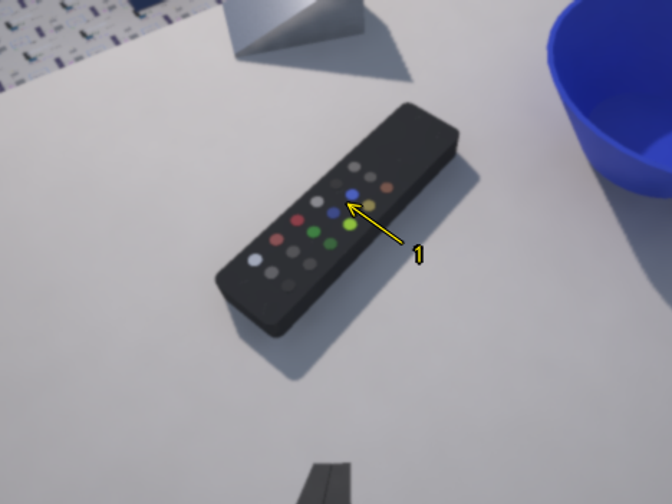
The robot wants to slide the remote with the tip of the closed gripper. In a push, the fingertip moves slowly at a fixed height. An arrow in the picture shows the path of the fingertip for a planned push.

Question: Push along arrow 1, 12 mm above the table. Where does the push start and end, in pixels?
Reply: From (401, 242) to (348, 204)

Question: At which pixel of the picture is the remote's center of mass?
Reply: (348, 208)

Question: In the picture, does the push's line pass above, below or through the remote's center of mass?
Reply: Through it

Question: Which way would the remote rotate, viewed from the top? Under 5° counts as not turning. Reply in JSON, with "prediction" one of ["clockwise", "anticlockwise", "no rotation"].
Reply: {"prediction": "no rotation"}
